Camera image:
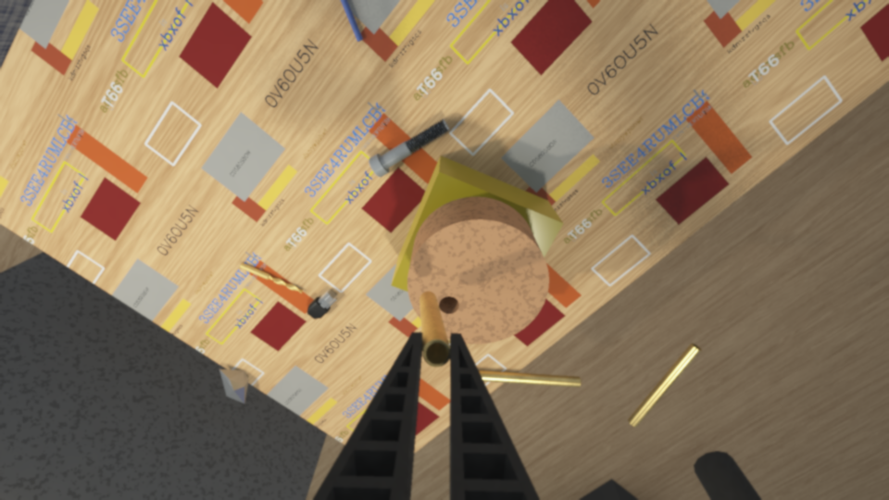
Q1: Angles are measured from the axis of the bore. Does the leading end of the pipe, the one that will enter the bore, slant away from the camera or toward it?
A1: away

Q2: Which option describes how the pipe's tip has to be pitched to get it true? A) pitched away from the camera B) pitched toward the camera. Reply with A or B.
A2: B

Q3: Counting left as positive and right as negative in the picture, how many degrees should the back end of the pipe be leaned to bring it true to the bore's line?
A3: 4°

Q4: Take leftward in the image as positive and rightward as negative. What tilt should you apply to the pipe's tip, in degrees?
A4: -4°

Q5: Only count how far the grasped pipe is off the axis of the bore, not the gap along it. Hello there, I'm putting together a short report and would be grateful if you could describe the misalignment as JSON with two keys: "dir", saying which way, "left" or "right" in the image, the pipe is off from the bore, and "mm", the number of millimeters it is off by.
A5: {"dir": "left", "mm": 14}

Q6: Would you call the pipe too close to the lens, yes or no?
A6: Yes

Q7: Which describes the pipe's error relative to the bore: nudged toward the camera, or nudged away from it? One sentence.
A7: It's nudged toward the camera.
